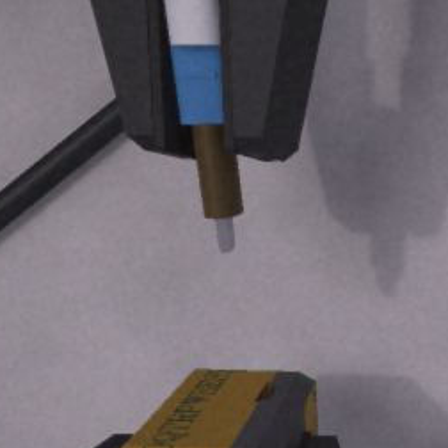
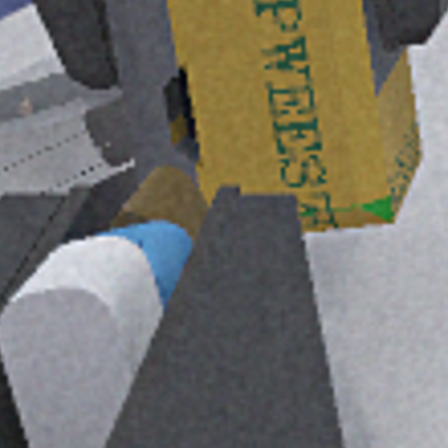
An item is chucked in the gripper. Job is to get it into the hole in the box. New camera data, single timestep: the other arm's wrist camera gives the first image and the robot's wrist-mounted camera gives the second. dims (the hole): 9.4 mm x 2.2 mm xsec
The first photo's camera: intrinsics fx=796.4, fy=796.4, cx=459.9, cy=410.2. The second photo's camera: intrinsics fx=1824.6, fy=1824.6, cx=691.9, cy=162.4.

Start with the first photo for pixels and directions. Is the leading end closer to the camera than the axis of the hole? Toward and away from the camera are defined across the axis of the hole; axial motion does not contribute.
no
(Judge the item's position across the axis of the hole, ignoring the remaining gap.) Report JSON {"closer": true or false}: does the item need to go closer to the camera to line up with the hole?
{"closer": true}
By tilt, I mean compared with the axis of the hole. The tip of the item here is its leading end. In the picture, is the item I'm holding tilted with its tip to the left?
No
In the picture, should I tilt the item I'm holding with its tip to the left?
Yes
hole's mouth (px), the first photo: (268, 391)
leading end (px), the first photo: (228, 249)
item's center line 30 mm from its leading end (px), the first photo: (199, 22)
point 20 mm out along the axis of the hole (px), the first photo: (260, 260)
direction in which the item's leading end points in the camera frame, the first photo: [0.02, 0.93, 0.37]
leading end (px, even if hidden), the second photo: (194, 218)
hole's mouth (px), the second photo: (181, 117)
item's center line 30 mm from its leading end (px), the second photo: (104, 357)
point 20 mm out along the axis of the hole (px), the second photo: (118, 178)
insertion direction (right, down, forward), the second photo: [-0.04, -0.25, 0.97]
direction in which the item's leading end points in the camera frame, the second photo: [-0.09, -0.24, 0.97]
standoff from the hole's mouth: 20.7 mm
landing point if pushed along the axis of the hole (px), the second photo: (249, 150)
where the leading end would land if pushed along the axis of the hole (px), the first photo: (239, 382)
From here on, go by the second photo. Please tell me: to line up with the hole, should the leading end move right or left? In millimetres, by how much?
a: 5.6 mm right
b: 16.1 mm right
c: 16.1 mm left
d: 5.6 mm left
d
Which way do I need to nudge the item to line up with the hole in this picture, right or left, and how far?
Left, 5.6 mm
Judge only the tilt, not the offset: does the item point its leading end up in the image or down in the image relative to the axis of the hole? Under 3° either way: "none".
none
